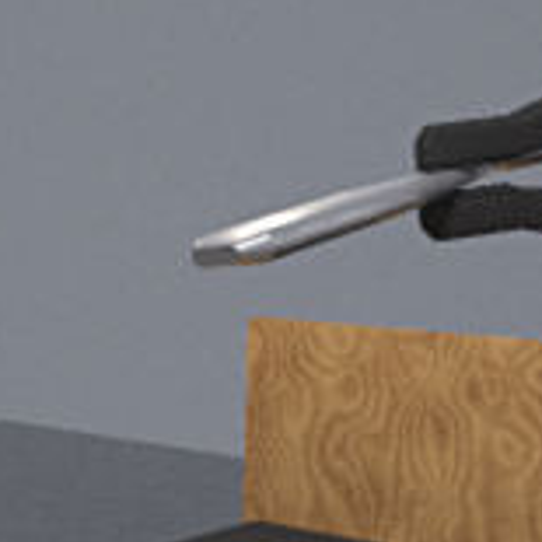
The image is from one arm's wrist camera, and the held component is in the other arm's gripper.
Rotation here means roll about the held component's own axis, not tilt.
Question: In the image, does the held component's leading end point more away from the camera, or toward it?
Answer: Toward
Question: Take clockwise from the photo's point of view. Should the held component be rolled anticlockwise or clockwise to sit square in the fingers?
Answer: Clockwise
